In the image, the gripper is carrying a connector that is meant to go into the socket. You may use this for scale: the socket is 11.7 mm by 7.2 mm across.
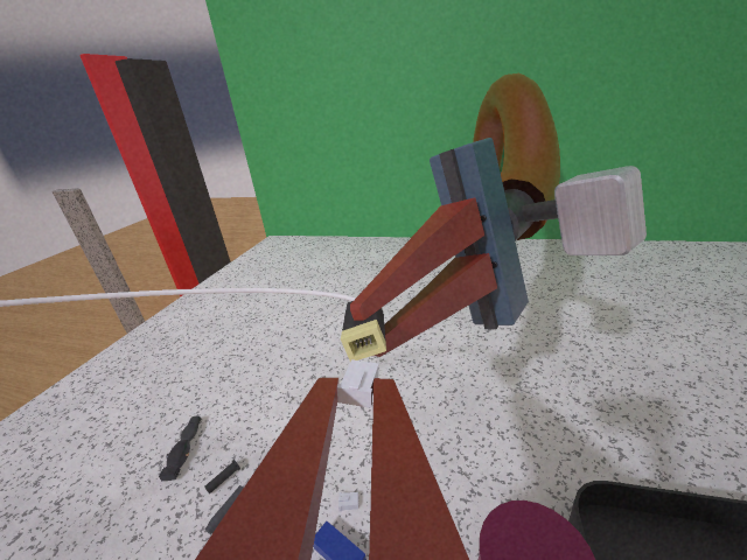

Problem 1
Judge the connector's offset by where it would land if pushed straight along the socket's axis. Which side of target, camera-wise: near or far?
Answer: Far.

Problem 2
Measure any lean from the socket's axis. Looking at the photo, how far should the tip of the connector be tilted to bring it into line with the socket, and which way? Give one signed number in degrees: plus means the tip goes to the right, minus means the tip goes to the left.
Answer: -12°

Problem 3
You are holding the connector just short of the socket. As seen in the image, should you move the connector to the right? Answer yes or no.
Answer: No

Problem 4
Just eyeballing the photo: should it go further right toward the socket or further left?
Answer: It should go further left.

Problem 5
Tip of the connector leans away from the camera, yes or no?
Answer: No

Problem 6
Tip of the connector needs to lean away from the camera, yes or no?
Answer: Yes

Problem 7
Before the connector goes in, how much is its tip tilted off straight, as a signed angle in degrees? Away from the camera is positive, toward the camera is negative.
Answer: -6°

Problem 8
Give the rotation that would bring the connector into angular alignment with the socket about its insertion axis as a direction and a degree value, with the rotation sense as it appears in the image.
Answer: anticlockwise 21 deg

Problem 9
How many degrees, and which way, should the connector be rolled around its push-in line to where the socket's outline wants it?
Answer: 21° counterclockwise.
